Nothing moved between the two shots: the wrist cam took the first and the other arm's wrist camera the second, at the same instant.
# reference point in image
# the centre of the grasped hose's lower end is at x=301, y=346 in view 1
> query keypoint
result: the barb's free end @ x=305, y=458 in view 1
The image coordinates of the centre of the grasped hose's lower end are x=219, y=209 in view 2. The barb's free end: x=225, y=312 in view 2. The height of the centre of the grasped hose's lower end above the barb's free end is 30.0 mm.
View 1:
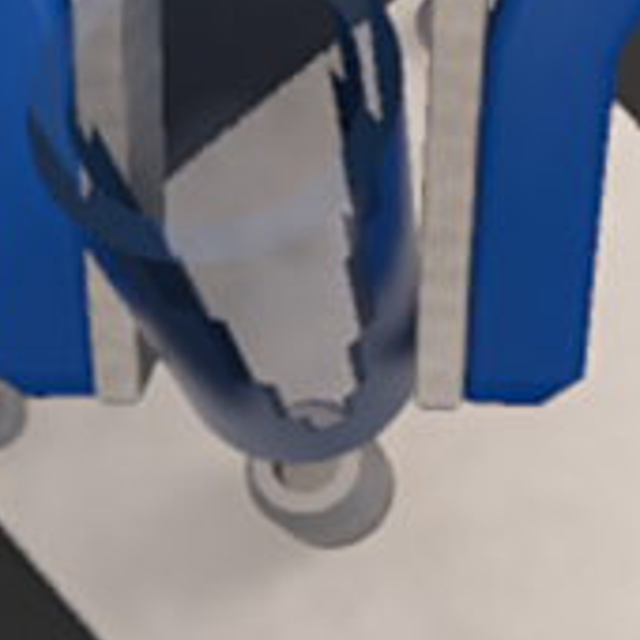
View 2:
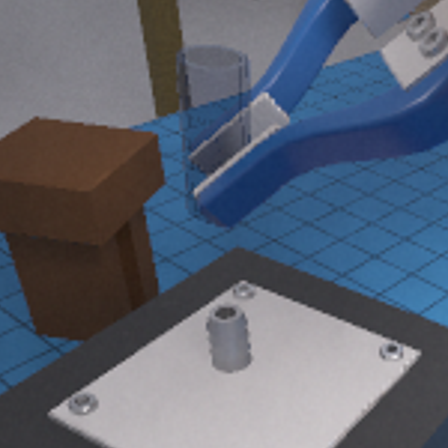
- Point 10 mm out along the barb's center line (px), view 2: x=221, y=278
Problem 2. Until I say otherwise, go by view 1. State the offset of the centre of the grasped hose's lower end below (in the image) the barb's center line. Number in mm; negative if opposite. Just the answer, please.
-1.3
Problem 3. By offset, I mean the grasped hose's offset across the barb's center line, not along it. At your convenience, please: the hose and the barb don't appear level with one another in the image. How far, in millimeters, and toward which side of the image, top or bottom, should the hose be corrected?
Toward the bottom, 1.3 mm
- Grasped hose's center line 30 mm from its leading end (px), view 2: x=213, y=71
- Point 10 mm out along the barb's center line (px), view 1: x=283, y=435
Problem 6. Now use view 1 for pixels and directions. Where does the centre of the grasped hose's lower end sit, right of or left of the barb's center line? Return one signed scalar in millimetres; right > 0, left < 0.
4.1
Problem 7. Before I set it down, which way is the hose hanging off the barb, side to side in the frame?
Right
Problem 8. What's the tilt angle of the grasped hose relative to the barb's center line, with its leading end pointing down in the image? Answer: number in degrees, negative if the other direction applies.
4
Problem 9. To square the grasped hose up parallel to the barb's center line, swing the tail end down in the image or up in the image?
Down
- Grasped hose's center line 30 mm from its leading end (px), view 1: x=223, y=119
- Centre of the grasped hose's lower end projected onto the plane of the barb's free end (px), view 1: x=363, y=438
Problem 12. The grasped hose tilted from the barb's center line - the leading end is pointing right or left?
Left
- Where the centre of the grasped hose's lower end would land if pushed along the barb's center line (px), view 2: x=233, y=321
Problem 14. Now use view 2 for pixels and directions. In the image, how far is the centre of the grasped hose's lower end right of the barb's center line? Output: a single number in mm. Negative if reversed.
1.6
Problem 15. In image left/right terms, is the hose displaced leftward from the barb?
No
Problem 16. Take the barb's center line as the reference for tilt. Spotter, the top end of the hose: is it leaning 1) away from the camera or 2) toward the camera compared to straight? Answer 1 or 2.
2
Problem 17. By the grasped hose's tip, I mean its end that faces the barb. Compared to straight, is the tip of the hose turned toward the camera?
No
